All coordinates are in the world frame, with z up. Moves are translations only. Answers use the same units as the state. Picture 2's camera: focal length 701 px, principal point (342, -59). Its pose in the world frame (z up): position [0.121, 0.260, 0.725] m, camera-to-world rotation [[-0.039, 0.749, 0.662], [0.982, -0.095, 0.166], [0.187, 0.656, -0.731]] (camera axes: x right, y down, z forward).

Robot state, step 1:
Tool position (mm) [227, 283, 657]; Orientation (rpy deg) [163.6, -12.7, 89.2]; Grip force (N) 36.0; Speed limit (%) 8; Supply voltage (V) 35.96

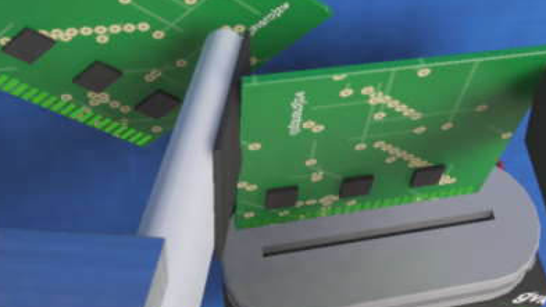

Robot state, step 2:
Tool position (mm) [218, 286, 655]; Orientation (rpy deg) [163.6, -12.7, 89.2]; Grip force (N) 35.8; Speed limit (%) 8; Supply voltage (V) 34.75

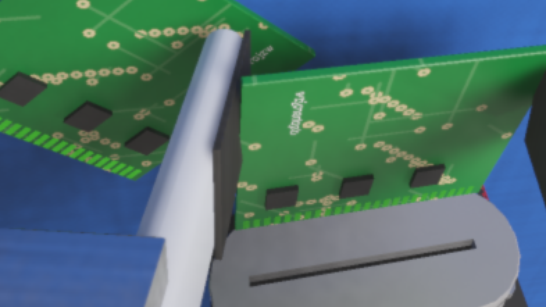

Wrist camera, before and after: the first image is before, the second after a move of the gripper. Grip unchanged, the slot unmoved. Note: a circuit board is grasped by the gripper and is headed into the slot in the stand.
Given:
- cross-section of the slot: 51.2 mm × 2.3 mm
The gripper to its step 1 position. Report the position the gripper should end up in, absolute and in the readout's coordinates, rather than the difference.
[227, 283, 657]
